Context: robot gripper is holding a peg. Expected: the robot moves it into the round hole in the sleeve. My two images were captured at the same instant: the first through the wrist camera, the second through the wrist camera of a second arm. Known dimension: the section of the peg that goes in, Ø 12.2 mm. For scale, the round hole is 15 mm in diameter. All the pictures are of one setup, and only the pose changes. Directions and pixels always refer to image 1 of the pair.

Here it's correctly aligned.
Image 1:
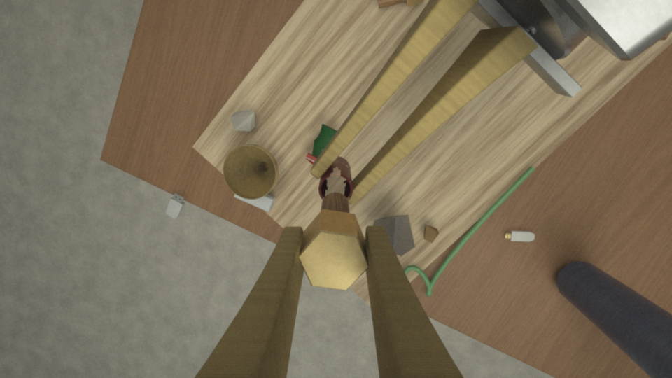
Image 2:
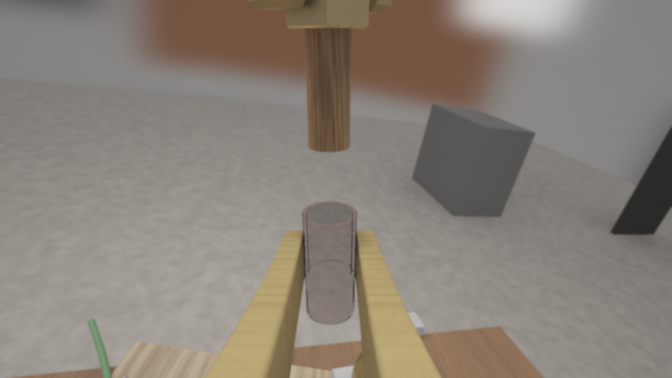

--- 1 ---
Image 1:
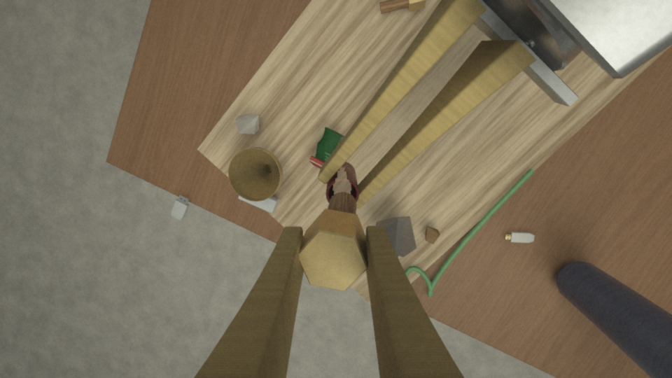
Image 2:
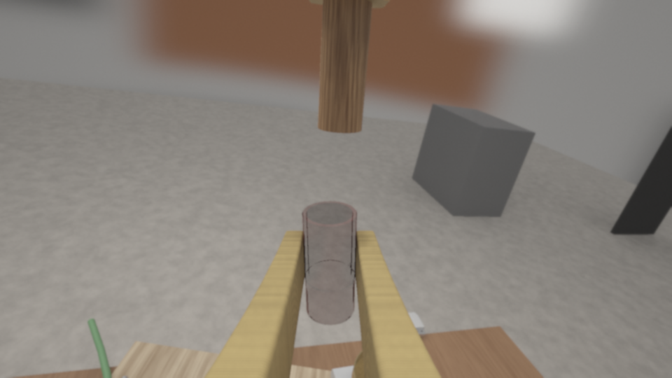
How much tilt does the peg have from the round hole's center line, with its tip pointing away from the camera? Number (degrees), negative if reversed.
0
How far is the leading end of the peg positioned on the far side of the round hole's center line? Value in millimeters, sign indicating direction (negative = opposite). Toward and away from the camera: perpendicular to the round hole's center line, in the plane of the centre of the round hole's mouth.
-4.8
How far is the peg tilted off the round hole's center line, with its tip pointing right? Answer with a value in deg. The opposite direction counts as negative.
5
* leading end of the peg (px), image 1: (342, 204)
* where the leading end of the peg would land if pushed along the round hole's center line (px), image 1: (342, 185)

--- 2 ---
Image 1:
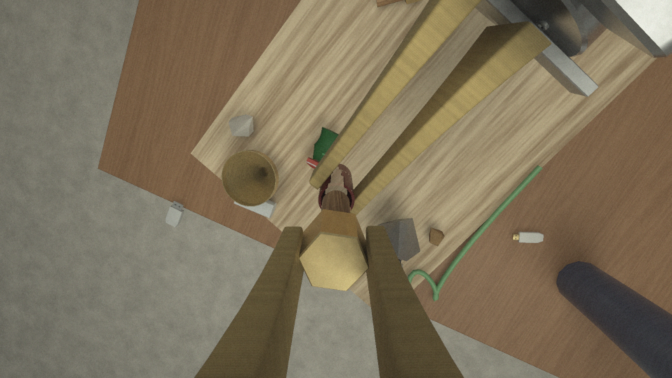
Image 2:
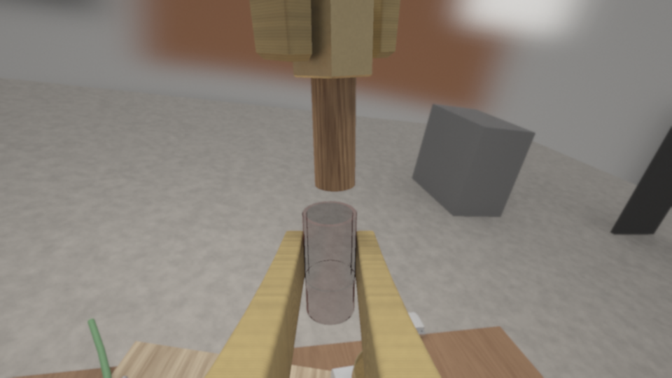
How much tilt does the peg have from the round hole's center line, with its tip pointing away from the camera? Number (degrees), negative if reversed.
-2
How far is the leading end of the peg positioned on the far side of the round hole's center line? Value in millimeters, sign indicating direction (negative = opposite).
-2.7
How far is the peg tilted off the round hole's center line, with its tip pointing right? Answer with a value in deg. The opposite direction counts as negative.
0
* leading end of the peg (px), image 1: (335, 203)
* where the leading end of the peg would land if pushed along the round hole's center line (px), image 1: (336, 195)

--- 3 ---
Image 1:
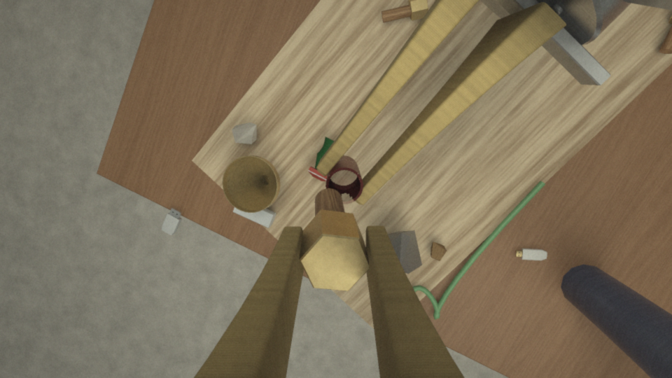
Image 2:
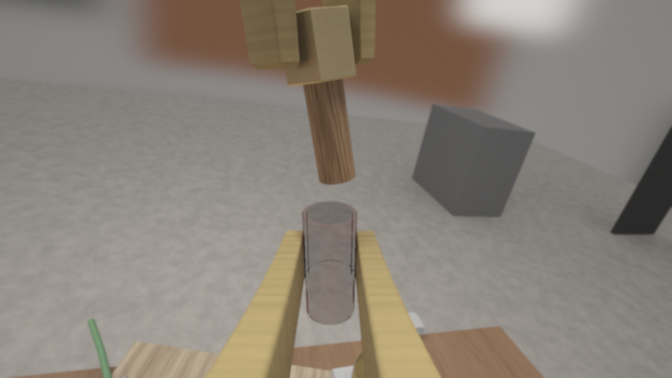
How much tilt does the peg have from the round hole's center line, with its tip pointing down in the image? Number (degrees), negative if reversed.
-8
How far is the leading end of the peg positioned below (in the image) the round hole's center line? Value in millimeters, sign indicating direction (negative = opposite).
4.9
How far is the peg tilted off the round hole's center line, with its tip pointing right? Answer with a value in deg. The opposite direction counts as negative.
-4
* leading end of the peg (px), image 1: (328, 201)
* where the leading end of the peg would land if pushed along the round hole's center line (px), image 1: (329, 196)

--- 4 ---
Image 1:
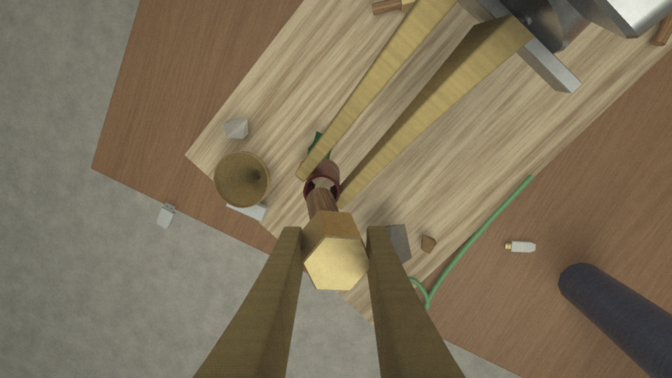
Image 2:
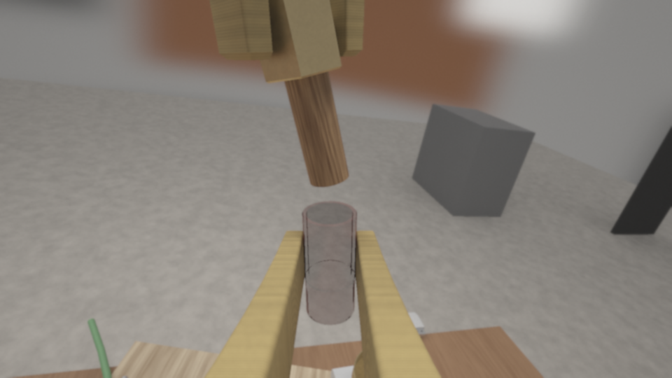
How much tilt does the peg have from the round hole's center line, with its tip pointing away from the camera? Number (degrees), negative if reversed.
-5
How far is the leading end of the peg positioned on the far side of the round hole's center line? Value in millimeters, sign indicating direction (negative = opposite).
0.0
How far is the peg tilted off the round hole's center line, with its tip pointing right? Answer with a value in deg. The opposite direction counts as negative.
-10
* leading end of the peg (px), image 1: (320, 200)
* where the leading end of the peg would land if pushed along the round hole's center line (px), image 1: (321, 192)

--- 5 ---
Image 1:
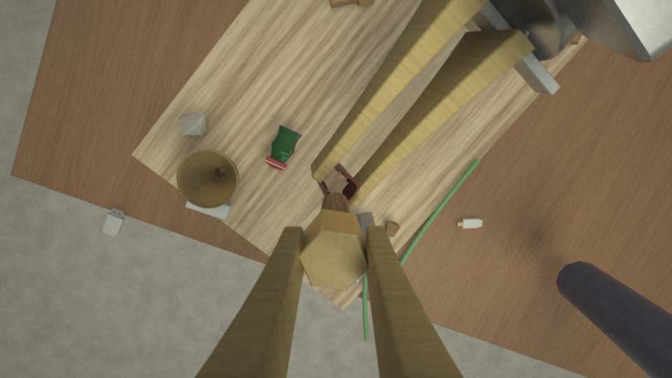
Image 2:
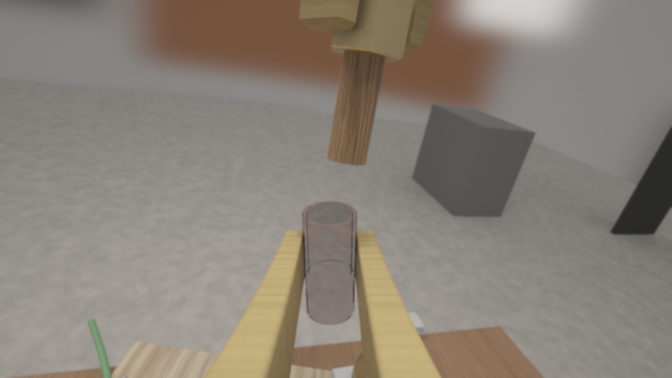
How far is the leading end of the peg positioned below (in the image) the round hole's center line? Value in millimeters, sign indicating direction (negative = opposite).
0.1
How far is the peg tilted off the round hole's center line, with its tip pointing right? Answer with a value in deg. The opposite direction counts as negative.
12
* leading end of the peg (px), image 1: (335, 205)
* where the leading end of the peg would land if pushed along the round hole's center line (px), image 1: (328, 193)
